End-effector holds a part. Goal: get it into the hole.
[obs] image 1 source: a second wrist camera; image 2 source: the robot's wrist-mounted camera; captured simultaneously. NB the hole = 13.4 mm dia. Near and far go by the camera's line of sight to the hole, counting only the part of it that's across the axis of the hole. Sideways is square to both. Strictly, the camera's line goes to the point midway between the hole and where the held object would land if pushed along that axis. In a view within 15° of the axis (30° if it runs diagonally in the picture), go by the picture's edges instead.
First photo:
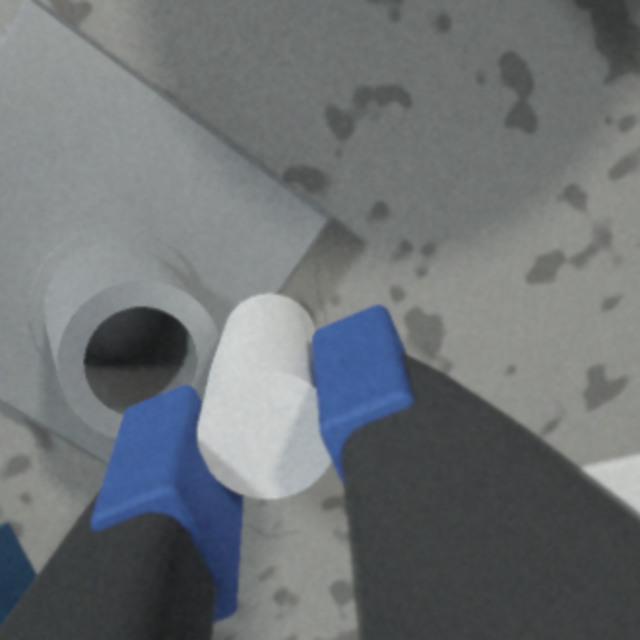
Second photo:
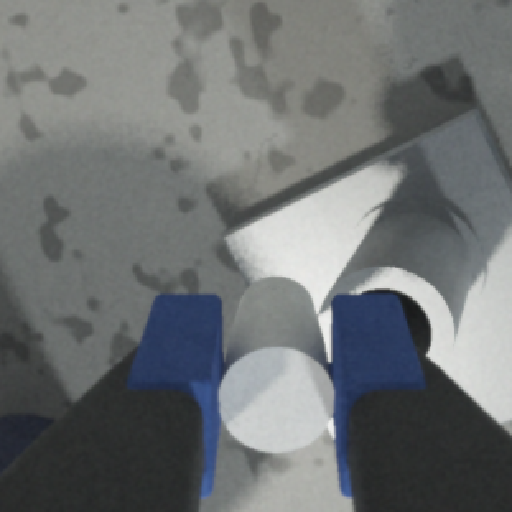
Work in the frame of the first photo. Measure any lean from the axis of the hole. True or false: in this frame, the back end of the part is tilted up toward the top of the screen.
False
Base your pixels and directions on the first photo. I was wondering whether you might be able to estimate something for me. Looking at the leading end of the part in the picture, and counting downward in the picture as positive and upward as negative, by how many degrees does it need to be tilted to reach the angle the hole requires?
+6°
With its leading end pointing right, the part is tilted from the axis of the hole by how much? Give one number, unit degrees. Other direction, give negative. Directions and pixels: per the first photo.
14
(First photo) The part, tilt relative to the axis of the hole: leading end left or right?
Right
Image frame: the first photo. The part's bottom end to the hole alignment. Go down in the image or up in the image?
Down
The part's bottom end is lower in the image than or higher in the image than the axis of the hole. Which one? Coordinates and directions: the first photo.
Higher
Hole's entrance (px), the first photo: [141, 362]
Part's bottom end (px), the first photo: [269, 337]
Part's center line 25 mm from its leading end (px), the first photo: [267, 423]
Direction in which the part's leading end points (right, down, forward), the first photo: [0.00, -0.38, 0.92]
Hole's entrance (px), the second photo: [384, 333]
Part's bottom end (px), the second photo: [276, 312]
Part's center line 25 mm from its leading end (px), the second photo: [276, 389]
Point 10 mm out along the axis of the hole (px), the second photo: [372, 360]
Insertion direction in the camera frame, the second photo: [0.25, -0.37, 0.90]
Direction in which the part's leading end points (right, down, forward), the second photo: [0.00, -0.38, 0.92]
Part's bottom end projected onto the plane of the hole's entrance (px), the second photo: [284, 302]
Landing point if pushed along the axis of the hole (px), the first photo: [261, 330]
